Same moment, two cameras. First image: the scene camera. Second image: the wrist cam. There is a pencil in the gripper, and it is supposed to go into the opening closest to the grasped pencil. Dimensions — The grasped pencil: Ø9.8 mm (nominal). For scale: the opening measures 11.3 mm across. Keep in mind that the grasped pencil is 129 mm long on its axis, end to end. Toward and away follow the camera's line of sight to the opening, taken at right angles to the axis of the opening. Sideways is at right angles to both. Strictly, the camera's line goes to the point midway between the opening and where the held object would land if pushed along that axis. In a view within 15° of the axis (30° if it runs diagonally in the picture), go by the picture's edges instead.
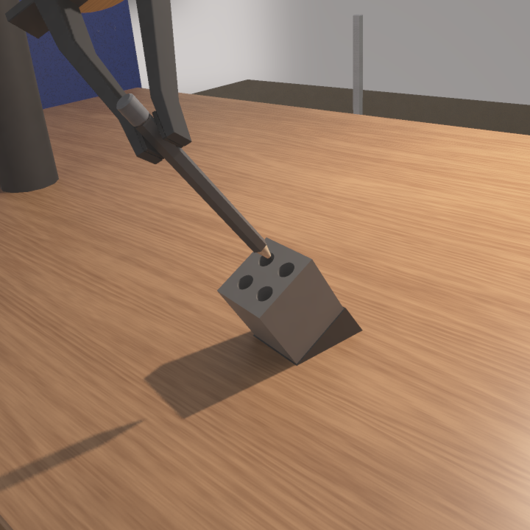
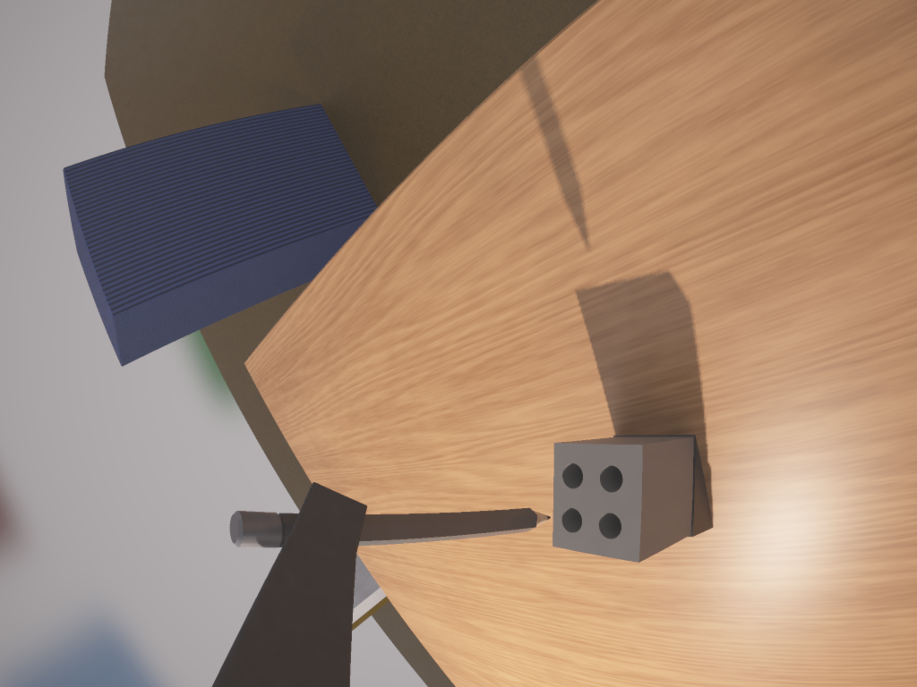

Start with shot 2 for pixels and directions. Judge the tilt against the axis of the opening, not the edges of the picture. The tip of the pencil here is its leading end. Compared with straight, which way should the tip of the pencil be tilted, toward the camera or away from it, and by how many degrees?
Toward the camera, 3°

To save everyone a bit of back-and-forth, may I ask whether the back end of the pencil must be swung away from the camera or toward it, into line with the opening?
Away

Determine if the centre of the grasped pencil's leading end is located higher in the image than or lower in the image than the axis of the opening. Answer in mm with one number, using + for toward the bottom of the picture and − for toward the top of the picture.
-3.8

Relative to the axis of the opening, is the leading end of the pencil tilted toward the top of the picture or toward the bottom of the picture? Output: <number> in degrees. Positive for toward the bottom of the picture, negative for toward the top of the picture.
5

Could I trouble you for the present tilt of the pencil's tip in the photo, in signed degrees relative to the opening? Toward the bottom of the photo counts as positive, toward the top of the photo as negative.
+5°
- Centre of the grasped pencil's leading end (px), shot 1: (271, 259)
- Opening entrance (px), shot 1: (286, 269)
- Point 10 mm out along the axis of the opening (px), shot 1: (278, 259)
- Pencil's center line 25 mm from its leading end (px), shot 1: (248, 234)
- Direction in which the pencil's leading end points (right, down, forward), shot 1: [0.53, 0.55, 0.65]
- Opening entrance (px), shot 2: (571, 520)
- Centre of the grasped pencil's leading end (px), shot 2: (549, 517)
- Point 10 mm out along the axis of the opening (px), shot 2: (557, 524)
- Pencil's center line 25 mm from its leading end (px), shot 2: (509, 521)
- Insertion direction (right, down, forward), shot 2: [0.76, 0.09, 0.64]
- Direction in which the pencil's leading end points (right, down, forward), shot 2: [0.74, 0.19, 0.64]
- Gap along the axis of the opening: 14.8 mm
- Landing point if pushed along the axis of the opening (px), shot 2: (571, 512)
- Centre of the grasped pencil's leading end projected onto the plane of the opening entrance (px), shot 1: (282, 274)

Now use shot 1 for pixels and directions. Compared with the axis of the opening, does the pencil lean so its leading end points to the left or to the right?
Right

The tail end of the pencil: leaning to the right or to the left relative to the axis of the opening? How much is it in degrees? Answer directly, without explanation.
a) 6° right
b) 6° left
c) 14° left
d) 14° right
b
